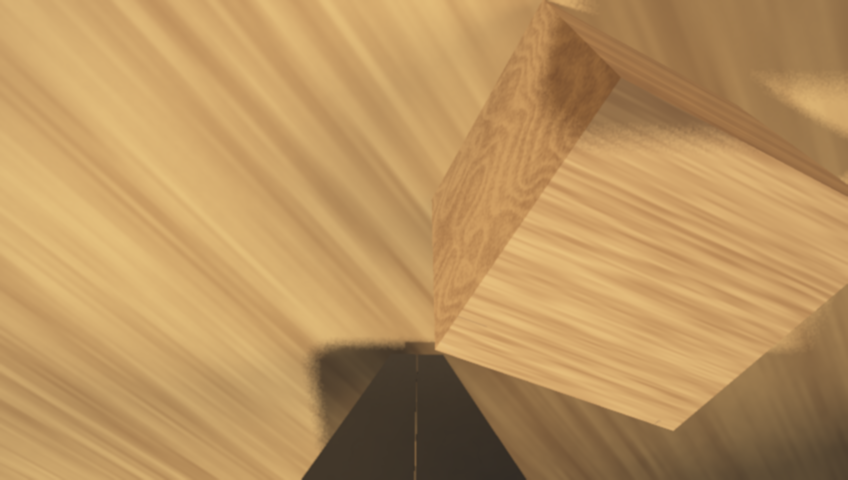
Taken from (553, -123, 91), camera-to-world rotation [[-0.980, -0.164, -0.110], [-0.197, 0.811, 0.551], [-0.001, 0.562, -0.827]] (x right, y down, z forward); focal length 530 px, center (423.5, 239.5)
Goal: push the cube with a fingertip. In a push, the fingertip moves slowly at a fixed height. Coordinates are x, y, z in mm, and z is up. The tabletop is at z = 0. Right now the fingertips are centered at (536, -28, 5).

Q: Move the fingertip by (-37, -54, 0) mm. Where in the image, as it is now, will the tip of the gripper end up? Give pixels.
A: (662, 207)

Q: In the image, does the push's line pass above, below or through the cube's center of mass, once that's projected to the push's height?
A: Below it

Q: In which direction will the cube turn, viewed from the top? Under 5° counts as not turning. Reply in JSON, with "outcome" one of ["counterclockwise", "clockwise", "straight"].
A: {"outcome": "counterclockwise"}
